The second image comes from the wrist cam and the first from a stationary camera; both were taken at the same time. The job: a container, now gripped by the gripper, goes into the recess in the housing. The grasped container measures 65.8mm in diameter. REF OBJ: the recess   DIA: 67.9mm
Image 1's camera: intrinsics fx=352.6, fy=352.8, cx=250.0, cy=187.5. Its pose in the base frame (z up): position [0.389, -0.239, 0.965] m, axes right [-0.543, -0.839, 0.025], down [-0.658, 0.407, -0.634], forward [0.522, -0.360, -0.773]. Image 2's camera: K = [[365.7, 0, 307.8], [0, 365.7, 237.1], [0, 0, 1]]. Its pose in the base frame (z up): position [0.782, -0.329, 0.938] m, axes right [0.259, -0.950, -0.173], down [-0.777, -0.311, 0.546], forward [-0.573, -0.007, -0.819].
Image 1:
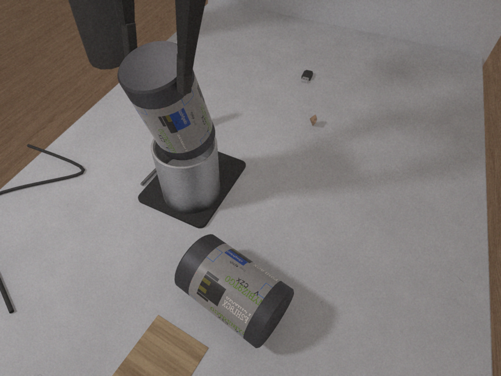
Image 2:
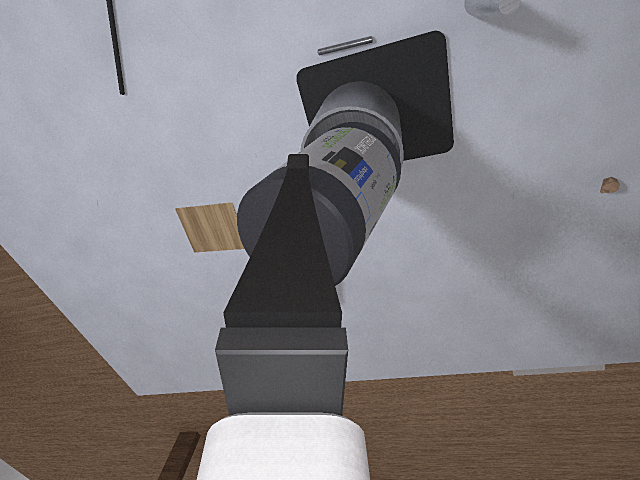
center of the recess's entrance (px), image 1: (184, 144)
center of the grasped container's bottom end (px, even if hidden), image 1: (187, 137)
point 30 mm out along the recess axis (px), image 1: (180, 124)
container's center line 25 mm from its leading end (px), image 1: (180, 123)
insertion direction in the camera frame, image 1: [-0.02, 0.63, 0.77]
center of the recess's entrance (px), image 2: (350, 159)
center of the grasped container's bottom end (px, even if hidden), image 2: (356, 167)
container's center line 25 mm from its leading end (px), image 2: (344, 180)
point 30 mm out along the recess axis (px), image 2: (347, 175)
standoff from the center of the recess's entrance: 8.8 mm
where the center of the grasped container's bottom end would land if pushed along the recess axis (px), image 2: (356, 162)
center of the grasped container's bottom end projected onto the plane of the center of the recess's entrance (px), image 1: (188, 142)

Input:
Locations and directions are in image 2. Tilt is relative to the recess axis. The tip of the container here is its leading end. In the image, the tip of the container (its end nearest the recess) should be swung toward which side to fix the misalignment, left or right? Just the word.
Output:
left

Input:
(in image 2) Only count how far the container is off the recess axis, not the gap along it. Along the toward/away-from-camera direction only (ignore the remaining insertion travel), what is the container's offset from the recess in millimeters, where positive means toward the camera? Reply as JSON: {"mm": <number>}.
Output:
{"mm": -1.7}

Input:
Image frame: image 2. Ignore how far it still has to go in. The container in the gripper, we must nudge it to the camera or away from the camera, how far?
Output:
To the camera, 1.7 mm.
